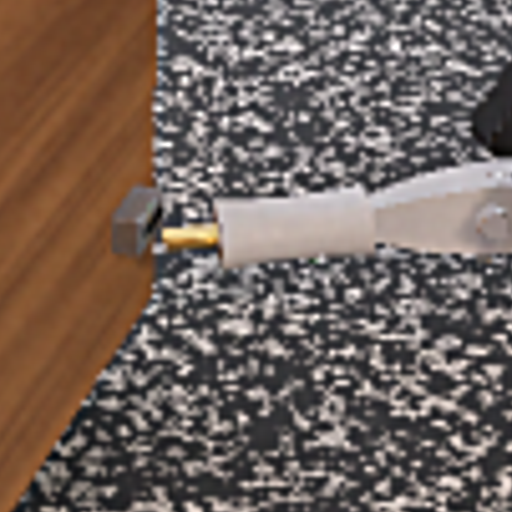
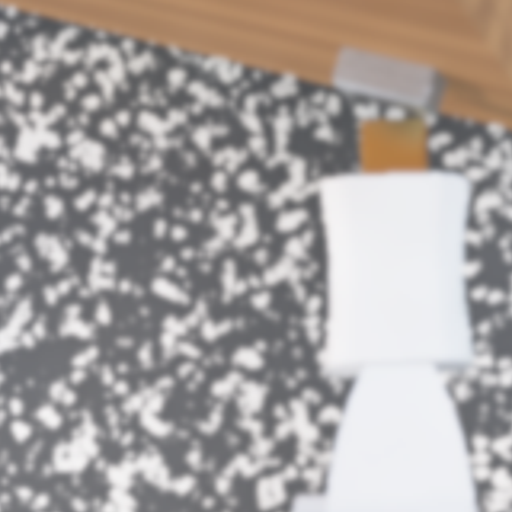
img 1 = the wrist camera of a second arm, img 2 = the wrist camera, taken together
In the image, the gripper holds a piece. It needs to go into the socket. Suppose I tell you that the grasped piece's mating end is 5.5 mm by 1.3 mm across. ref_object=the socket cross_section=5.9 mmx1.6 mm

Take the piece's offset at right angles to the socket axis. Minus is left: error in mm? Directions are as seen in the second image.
1 mm

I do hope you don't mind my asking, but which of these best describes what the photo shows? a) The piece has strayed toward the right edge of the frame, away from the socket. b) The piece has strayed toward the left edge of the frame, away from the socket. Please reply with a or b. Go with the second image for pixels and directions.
a

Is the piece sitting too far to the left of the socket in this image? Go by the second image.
No

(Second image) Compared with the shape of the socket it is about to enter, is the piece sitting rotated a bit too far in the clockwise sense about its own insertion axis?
Yes

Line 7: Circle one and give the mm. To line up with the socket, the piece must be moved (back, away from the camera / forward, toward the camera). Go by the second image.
Forward, toward the camera, 2 mm

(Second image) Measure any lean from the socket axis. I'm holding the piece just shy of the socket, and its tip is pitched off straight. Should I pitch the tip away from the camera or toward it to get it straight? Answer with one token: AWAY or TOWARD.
TOWARD

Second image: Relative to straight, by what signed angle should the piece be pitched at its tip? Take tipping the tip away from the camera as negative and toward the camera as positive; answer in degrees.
+12°

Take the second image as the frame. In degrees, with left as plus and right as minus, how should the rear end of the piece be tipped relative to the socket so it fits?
+17°

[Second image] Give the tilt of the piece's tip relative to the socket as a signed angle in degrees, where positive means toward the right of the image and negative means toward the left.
-17°

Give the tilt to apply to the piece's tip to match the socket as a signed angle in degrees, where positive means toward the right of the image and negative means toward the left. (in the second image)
+17°
